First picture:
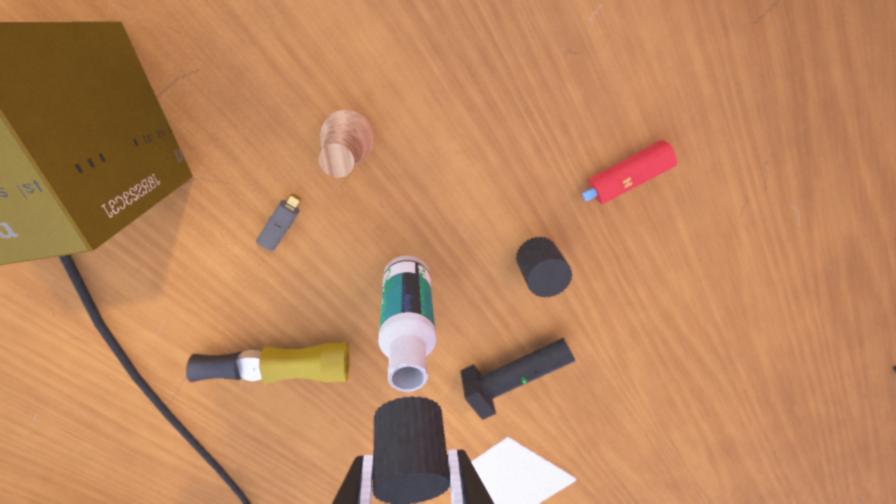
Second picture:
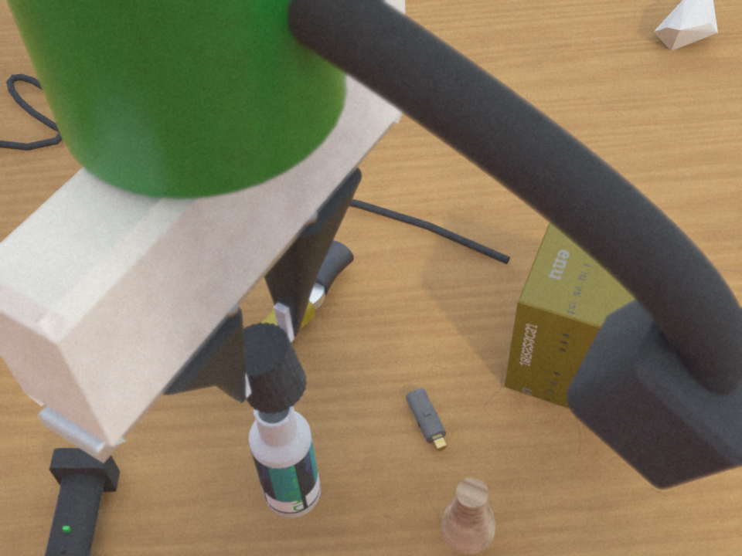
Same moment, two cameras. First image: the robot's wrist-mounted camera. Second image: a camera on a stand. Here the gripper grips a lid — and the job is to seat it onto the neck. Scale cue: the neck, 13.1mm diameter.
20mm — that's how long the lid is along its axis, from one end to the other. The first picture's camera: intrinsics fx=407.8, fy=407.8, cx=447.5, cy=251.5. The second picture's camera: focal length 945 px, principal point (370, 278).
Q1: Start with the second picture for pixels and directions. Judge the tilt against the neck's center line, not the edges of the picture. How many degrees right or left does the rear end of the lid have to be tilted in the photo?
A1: 9° right.

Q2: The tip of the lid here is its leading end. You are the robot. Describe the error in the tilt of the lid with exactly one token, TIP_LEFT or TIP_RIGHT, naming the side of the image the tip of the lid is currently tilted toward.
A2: TIP_RIGHT

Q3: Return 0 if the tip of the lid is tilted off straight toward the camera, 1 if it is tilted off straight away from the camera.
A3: 0

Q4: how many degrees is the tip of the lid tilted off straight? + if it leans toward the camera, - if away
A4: +6°

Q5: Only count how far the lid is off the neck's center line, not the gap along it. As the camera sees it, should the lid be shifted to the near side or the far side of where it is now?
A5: the far side

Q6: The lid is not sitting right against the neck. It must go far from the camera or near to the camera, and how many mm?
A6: Far from the camera, by 2 mm.

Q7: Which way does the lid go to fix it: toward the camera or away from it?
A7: Away from the camera, 2 mm.

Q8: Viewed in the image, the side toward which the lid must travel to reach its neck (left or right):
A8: Left

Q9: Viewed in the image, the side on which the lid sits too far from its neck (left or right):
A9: Right

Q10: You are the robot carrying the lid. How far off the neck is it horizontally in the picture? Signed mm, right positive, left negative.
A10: +2 mm
